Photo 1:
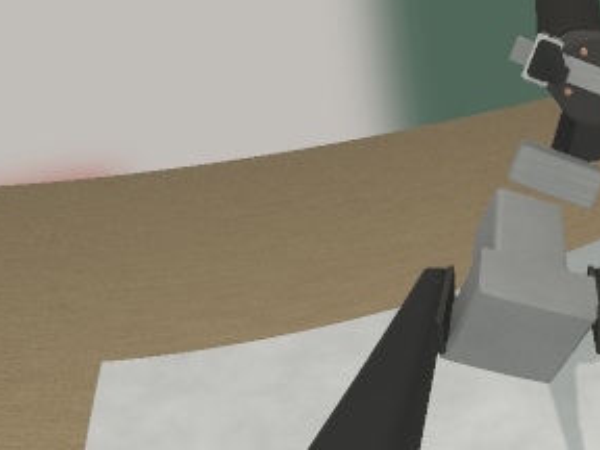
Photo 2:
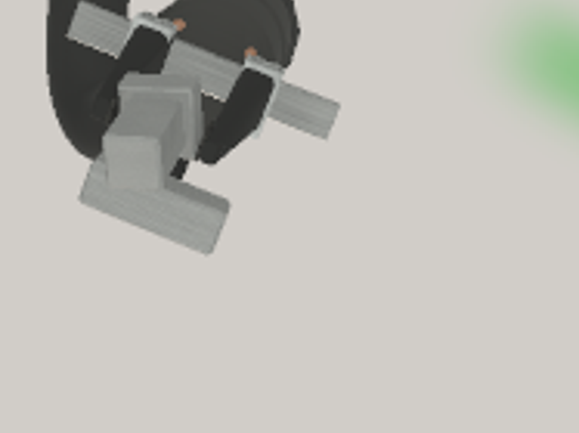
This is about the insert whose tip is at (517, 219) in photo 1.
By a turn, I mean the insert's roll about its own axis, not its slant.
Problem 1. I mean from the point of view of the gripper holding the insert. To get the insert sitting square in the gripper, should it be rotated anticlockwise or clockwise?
Anticlockwise
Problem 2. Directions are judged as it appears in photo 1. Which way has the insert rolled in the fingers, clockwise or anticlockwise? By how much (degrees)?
Clockwise, 22°
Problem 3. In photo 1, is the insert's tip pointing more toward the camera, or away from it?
Away
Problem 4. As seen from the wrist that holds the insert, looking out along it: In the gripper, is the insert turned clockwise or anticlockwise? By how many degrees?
Clockwise, 22°
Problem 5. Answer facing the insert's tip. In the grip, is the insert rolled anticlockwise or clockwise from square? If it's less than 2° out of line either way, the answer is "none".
Anticlockwise
